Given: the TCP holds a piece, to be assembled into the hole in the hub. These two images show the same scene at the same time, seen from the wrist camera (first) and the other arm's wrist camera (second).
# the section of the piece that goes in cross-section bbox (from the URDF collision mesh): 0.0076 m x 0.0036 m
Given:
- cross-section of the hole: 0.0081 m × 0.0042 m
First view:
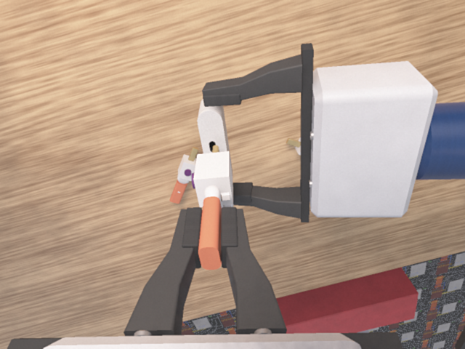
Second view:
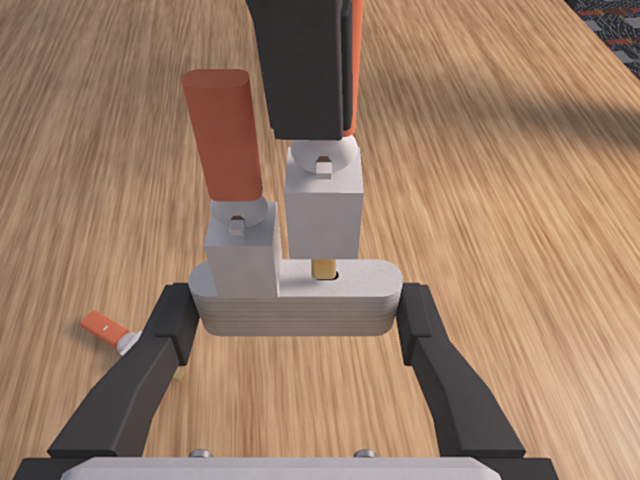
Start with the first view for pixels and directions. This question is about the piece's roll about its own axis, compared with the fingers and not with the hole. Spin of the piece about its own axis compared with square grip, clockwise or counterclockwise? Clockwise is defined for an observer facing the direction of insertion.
counterclockwise
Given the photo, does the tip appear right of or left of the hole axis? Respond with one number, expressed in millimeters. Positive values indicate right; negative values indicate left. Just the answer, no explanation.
2.3
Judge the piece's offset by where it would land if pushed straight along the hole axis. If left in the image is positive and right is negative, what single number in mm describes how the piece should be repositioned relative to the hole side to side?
+2.3 mm
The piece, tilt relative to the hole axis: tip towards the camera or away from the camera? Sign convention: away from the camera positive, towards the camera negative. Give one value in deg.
0
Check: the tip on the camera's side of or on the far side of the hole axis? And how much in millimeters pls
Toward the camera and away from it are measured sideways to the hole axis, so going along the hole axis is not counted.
far side, 0.4 mm
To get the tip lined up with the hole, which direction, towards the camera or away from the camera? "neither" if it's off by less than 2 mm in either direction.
neither
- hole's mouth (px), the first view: [212, 146]
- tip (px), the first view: [216, 150]
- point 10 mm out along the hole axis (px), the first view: [212, 155]
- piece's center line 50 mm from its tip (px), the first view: [213, 204]
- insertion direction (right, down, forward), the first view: [-0.01, -0.58, 0.81]
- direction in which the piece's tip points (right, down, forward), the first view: [-0.01, -0.58, 0.81]
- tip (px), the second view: [323, 274]
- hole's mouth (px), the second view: [326, 275]
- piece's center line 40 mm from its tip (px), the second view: [323, 171]
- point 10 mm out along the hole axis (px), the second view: [326, 254]
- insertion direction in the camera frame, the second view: [0.00, 0.68, 0.73]
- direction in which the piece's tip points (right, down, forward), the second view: [0.00, 0.68, 0.73]
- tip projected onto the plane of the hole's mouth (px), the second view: [323, 280]
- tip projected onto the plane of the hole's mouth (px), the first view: [216, 147]
